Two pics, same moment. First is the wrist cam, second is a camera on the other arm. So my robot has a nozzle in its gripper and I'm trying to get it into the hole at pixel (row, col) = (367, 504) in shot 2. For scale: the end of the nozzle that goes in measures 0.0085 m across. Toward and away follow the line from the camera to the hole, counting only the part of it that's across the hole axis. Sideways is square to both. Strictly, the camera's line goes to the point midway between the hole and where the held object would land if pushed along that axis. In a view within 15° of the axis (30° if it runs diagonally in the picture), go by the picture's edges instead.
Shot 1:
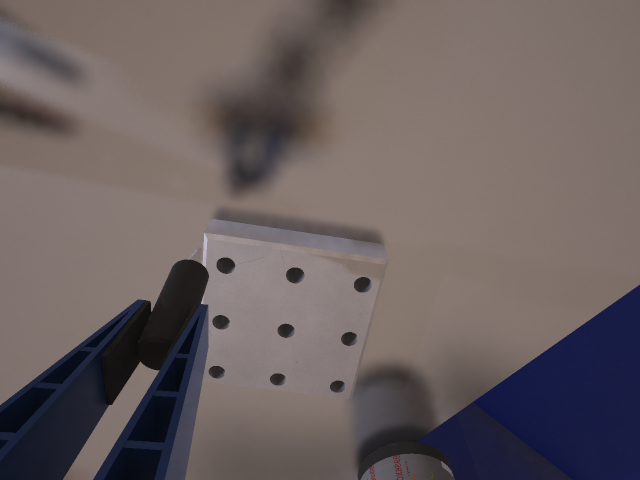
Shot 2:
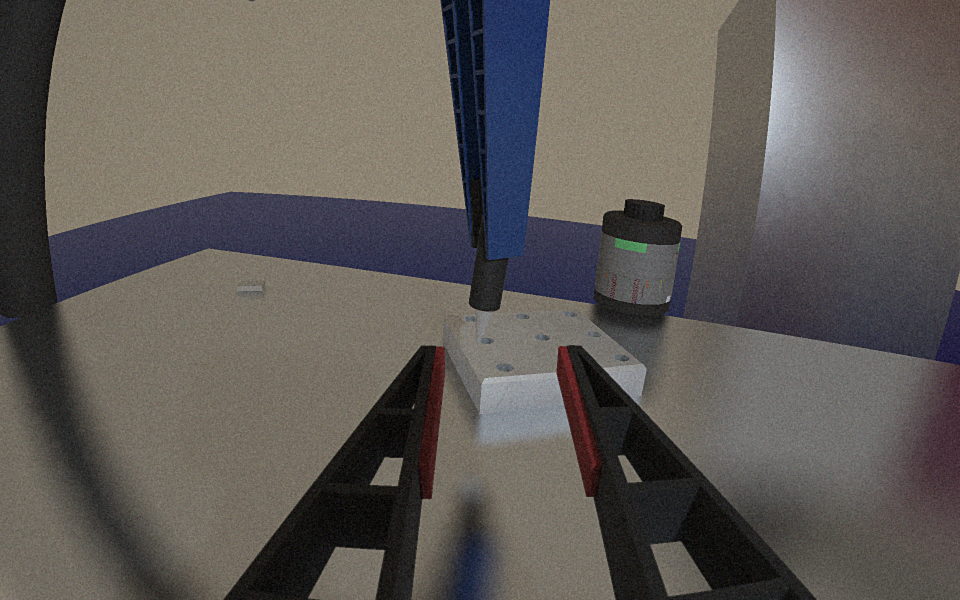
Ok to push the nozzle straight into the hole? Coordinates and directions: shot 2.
No. Swing the nozzle's back end 5° to the left and 4° nearer to the camera, pivoting on its tip. Shift the nozzle 13.2 mm to the right and 13.4 mm further from the camera. Then push it straight in.
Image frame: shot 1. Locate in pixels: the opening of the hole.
x=225, y=265
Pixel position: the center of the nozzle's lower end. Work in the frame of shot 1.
x=199, y=249
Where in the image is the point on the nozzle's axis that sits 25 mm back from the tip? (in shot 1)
x=185, y=286
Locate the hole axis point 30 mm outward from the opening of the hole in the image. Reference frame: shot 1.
x=211, y=301
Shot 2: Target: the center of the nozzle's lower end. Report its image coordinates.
x=478, y=342
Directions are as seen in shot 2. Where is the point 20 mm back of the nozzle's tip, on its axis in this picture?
x=485, y=300
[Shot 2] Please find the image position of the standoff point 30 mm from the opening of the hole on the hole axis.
x=509, y=310
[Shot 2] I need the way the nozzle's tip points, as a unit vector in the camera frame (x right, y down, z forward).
[-0.15, 0.95, 0.28]
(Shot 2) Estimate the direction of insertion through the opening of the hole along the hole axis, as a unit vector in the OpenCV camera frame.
[-0.06, 0.94, 0.34]
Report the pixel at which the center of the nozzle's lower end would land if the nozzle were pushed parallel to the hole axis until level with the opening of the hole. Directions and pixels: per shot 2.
x=476, y=377
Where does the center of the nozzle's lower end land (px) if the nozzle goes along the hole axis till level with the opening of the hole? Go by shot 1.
x=209, y=231
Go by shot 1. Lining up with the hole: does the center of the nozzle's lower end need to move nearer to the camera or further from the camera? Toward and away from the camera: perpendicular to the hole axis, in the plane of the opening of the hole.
further
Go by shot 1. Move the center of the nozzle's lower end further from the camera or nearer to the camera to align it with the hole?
further
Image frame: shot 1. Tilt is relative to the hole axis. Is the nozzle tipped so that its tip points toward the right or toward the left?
Its tip points toward the left.
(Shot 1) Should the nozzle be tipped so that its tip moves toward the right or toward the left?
Its tip should move toward the right.
